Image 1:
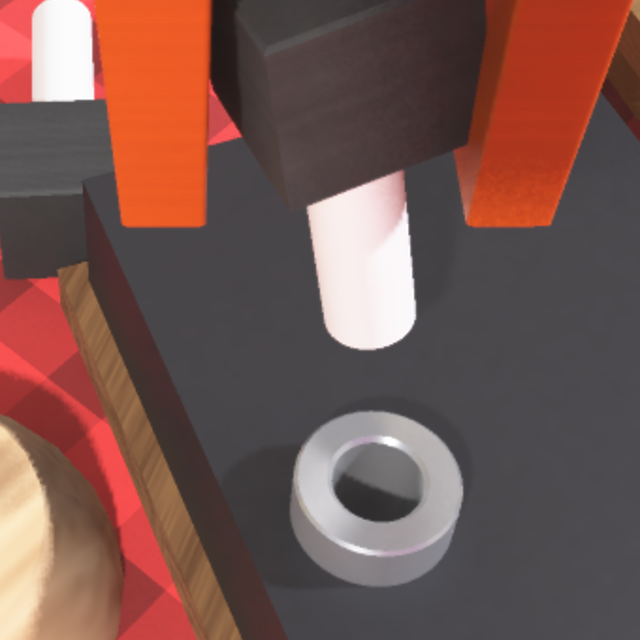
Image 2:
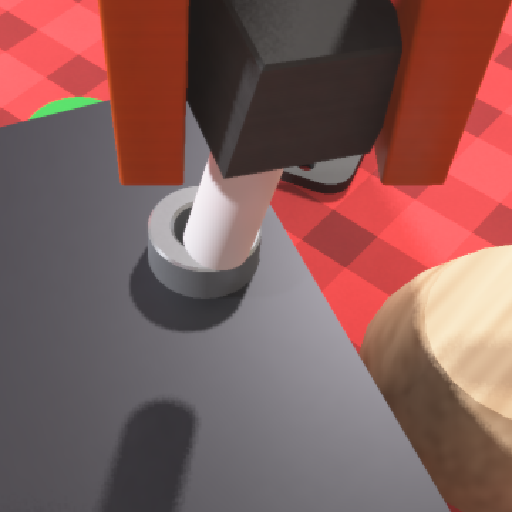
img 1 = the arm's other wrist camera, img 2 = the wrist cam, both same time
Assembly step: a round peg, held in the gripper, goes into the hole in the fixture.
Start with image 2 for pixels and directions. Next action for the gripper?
Swing the round peg's top 10 degrees to the left and 4 degrees away from the viewer, pivoting on its bottom. Move the round peg 2 mm to the left and 13 mm away from the viewer. Then push it straight in.
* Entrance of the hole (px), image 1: [378, 479]
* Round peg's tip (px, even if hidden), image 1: [369, 317]
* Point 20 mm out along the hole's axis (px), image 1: [399, 373]
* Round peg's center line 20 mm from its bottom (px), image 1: [354, 185]
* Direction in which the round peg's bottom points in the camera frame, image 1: [0.18, 0.68, 0.71]
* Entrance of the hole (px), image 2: [204, 225]
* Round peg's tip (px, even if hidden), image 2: [216, 244]
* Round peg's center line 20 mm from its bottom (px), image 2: [248, 155]
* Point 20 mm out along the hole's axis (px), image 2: [208, 136]
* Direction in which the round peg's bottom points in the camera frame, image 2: [-0.16, 0.60, 0.78]
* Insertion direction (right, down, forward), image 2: [0.01, 0.67, 0.74]
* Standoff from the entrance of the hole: 11 mm
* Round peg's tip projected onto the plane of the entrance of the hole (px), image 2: [213, 292]
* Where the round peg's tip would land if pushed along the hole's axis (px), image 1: [359, 377]
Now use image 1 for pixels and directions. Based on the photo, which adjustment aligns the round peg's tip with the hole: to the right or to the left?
Right
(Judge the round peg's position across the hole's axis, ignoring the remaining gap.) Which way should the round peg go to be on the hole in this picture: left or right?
right
